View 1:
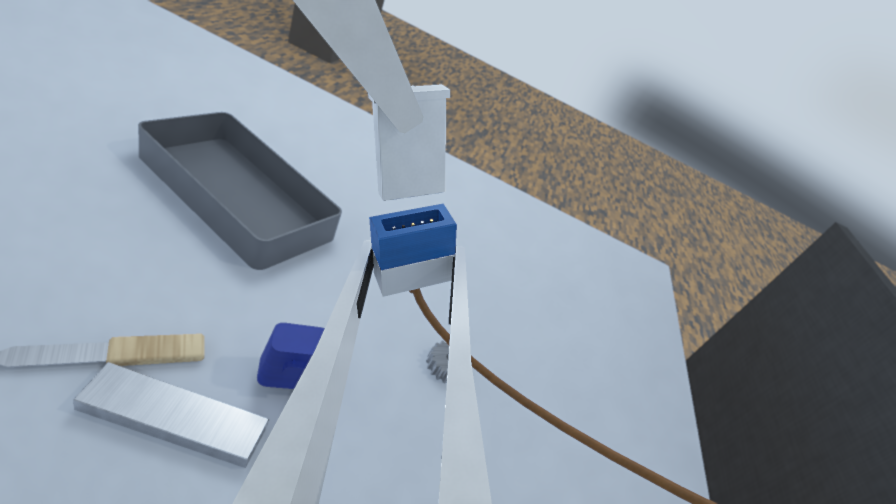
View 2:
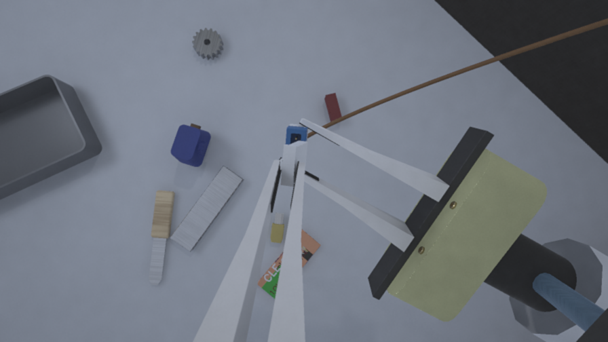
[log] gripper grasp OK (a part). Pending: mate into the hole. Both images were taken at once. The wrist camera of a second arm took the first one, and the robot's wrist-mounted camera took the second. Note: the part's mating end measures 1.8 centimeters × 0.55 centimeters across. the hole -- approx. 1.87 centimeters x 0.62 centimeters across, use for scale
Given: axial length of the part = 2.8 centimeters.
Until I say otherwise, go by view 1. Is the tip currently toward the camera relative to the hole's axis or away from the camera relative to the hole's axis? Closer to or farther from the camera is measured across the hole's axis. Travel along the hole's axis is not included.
Toward

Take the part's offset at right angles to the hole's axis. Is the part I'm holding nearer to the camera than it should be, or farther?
It's nearer than it should be.
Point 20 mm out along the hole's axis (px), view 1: (412, 162)
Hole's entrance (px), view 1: (412, 219)
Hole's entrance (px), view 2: (294, 149)

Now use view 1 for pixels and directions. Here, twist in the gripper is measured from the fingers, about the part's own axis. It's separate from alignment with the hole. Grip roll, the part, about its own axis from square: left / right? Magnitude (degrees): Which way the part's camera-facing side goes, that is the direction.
0°

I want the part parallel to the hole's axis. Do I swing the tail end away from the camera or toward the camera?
Toward

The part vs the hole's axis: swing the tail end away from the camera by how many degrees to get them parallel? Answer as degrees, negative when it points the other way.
-9
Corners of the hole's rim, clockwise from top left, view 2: (290, 133), (301, 134), (298, 165), (288, 164)
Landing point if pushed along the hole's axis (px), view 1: (412, 230)
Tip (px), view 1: (412, 193)

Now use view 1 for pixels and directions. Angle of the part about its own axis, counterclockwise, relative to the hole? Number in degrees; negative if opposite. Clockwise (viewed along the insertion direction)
0

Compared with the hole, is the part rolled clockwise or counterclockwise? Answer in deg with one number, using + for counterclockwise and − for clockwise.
0
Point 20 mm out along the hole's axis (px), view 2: (291, 155)
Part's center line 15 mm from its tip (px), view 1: (410, 140)
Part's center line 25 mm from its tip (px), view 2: (289, 164)
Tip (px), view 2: (301, 157)
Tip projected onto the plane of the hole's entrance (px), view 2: (303, 152)

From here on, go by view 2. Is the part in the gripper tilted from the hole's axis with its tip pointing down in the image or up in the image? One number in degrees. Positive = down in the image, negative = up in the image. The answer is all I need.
3

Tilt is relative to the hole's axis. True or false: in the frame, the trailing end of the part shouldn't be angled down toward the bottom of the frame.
False

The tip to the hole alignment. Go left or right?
Left

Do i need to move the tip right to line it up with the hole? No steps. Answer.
No
